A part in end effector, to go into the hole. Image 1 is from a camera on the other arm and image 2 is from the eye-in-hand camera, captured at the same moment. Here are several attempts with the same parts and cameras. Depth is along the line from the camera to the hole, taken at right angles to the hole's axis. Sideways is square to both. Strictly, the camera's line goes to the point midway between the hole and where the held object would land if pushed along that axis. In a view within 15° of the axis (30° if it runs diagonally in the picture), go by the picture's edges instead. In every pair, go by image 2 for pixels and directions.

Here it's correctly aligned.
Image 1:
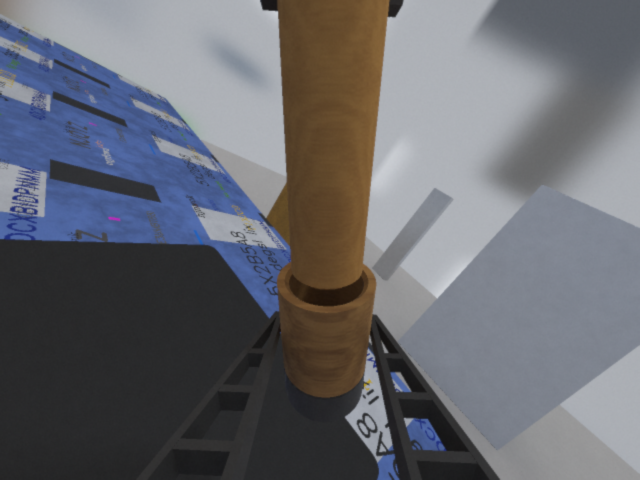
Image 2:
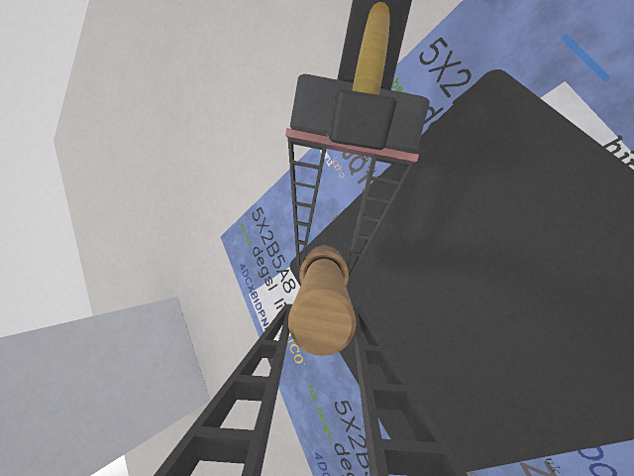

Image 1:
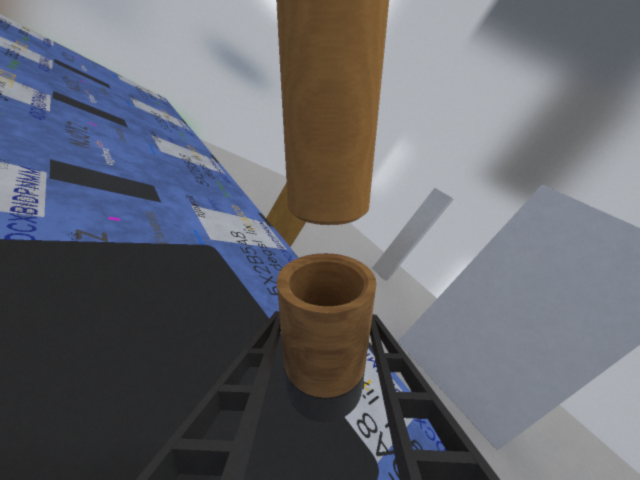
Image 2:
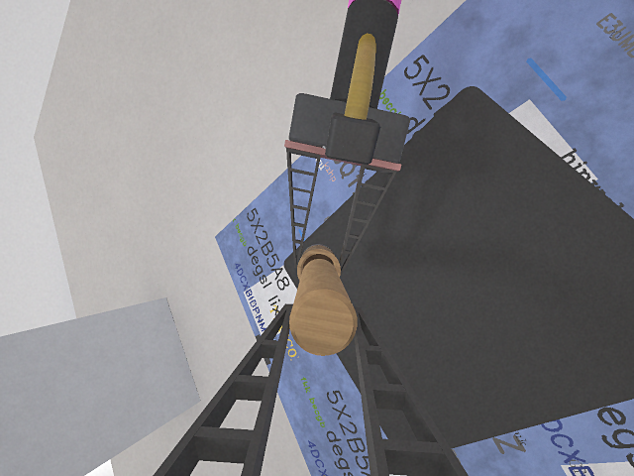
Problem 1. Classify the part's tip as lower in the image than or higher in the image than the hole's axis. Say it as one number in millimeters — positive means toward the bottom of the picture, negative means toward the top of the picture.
-0.9
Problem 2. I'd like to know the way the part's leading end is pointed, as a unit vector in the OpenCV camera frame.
[-0.01, -0.05, 1.00]

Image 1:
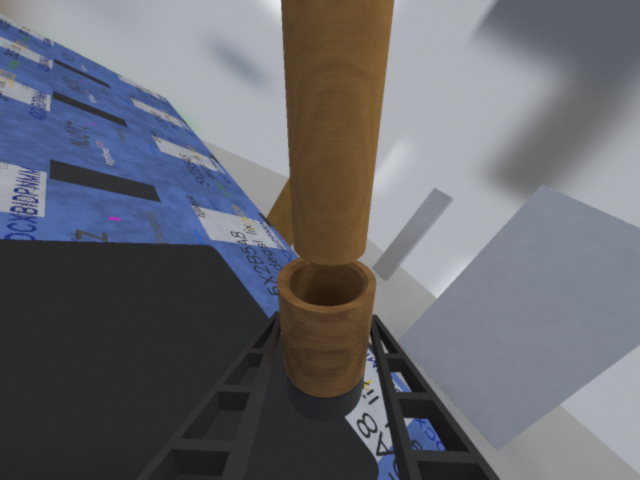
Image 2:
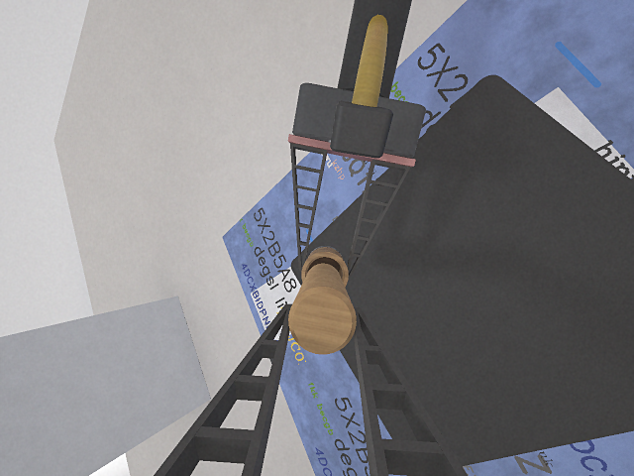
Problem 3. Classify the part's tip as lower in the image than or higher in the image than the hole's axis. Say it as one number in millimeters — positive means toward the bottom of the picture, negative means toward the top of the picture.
+2.1
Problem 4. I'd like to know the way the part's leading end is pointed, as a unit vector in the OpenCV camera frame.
[0.03, 0.00, 1.00]

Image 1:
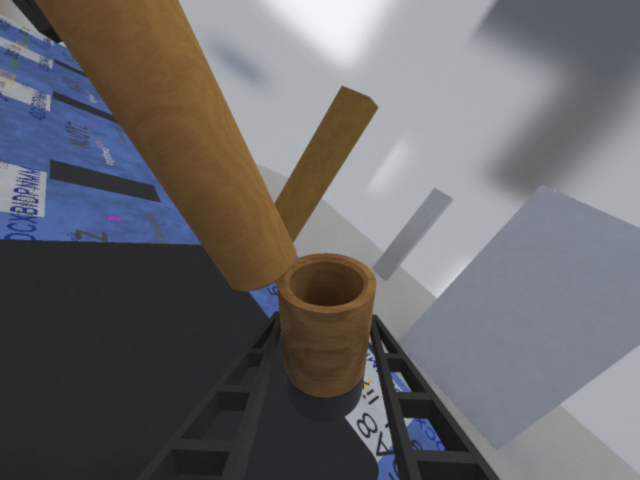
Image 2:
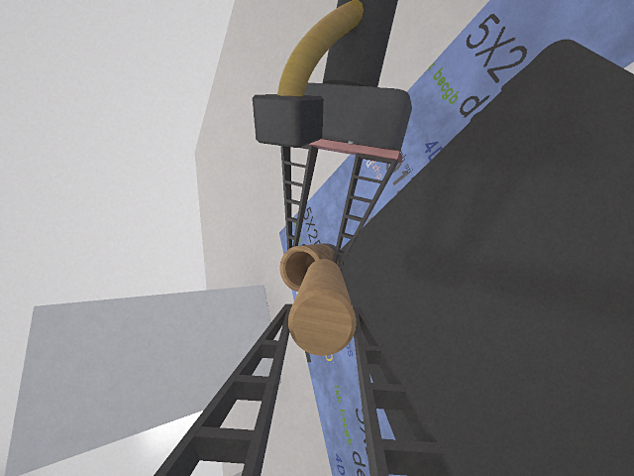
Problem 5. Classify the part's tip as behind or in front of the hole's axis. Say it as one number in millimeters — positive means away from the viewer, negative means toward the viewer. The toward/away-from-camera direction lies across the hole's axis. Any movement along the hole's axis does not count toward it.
-20.7
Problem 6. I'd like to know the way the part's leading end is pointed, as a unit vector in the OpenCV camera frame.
[0.04, -0.04, 1.00]
